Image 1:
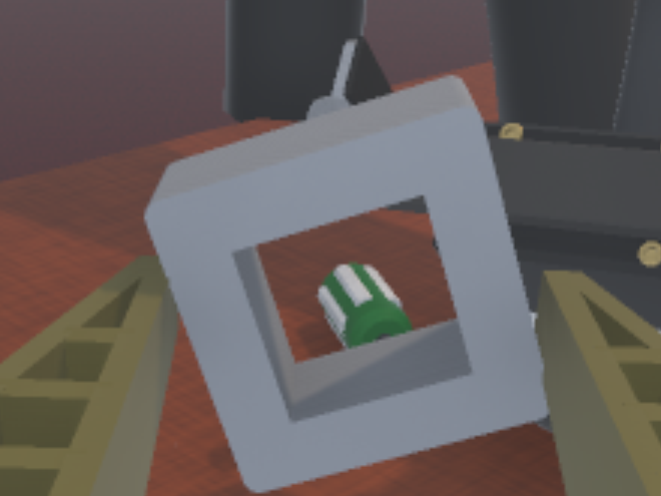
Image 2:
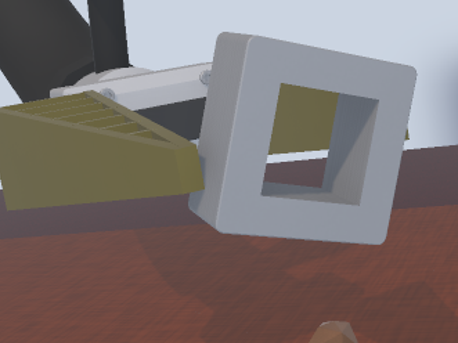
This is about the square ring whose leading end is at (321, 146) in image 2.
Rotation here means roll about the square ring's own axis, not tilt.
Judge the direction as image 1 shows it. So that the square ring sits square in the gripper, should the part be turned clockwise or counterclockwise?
clockwise

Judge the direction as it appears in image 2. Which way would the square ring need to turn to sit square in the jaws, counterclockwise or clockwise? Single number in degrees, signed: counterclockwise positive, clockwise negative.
+19

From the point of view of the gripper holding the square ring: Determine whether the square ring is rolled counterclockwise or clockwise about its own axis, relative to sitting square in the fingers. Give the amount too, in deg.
19° counterclockwise

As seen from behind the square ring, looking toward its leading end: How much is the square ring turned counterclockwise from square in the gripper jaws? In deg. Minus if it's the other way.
+19
